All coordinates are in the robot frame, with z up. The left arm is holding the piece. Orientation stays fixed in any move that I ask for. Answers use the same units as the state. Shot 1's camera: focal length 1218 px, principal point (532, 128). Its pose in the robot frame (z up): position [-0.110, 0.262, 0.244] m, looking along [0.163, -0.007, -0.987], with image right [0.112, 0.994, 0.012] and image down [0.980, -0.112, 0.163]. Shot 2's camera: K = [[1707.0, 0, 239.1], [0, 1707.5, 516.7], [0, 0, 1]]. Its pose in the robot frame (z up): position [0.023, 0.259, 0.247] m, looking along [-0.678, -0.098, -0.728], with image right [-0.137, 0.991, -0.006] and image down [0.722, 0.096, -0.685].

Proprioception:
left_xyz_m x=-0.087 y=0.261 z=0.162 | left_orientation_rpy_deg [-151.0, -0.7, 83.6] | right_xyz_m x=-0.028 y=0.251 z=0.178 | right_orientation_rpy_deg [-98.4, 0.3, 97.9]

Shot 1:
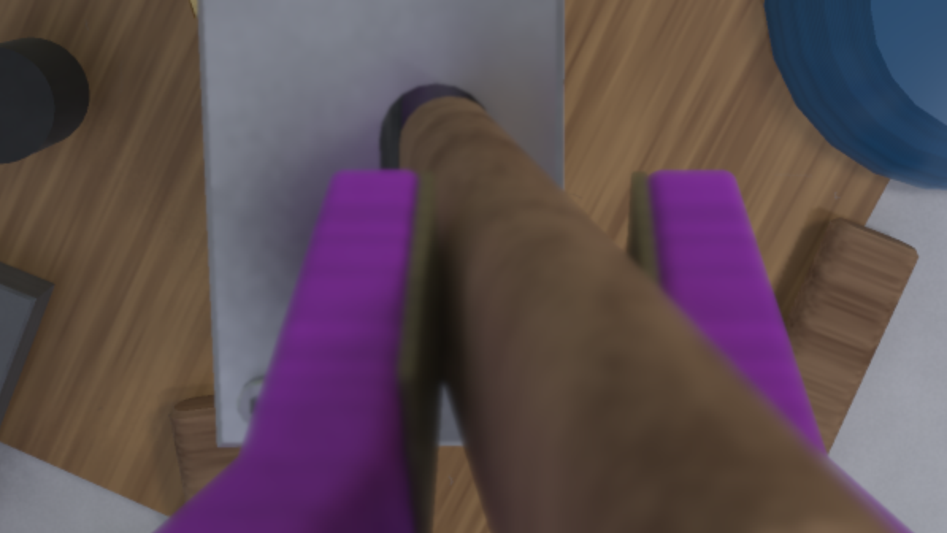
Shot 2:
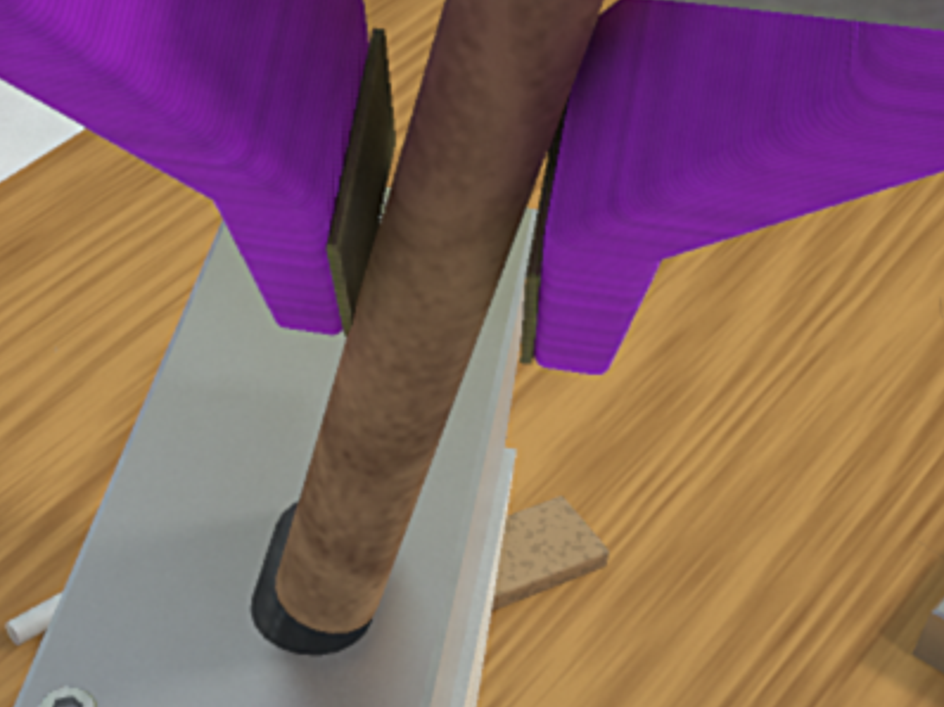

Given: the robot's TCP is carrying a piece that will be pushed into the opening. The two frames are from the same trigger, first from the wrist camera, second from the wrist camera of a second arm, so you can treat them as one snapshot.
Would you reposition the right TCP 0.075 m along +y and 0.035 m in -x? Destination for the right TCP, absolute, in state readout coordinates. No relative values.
x=-0.063 y=0.326 z=0.178
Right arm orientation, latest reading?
[-98.4, 0.3, 97.9]
